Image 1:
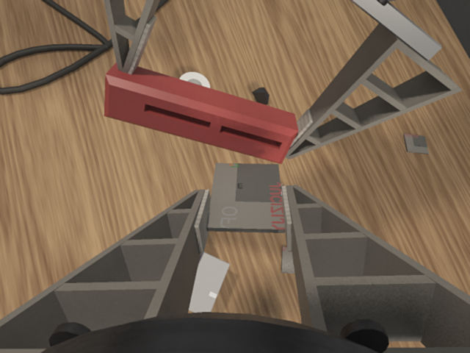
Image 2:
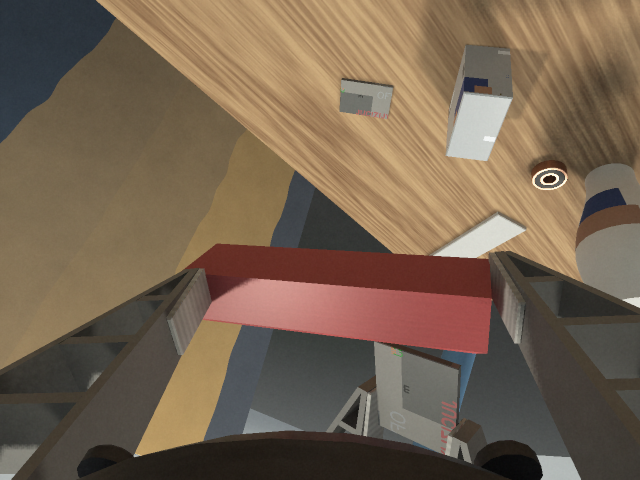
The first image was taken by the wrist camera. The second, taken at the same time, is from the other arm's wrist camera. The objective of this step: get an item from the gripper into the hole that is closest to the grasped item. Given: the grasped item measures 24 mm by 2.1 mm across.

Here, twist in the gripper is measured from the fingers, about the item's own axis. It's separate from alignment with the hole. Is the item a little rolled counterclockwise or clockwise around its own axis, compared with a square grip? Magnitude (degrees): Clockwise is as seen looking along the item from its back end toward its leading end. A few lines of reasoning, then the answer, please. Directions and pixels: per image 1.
Across its leading end, its midline runs from [215, 164] to [278, 165]
Square in the fingers, that would run from [216, 167] to [278, 163]
So it's rolled about 5° clockwise
So: Clockwise, 5°
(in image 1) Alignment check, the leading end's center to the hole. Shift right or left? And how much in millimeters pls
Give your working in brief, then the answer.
Leading end at [247, 165], hole at [251, 137]
Gap along the axis ≈ 10.7 mm
Pushed straight in, it lands at [247, 149]
Its miss has a component of 3.6 px left
Scale that way ≈ 2.47 px/mm
Offset = 3.6 / 2.47 = 1.5 mm
So: Right, 1.5 mm
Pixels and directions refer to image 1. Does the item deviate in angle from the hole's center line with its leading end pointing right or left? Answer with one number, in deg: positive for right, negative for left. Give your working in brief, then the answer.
Leading end at [247, 165]
30 mm back along its center line: [245, 225]
If it were straight, that would be at [245, 225]
The difference has a component of 0.0 px right
At about 3.22 px/mm, that's 0.0 / 3.22 = 0.0 mm
Its back end leans asin(0.0 / 30) = 0° that way
So: 0
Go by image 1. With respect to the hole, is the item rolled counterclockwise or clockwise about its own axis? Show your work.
Across its leading end, its midline runs from [215, 164] to [278, 165]
Matched to the hole, that would run from [216, 157] to [276, 173]
So it's rolled about 17° counterclockwise
So: Counterclockwise
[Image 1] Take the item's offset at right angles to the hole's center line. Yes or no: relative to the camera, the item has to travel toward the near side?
Yes
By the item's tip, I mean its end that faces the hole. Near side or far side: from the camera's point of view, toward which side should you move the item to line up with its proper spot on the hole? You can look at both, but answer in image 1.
Near side
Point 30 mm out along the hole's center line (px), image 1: [250, 188]
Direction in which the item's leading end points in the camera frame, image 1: [0.03, -0.64, 0.77]
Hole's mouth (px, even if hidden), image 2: [410, 331]
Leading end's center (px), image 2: [415, 352]
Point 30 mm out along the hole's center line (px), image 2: [411, 422]
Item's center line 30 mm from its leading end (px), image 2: [415, 434]
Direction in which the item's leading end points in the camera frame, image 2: [-0.09, -0.91, -0.39]
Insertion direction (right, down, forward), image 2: [-0.09, -0.91, -0.39]
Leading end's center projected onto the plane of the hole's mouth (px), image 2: [415, 318]
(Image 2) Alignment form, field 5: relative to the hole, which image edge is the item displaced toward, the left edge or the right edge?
Right edge
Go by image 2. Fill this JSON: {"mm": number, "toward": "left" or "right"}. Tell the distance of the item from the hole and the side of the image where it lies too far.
{"mm": 1.1, "toward": "right"}
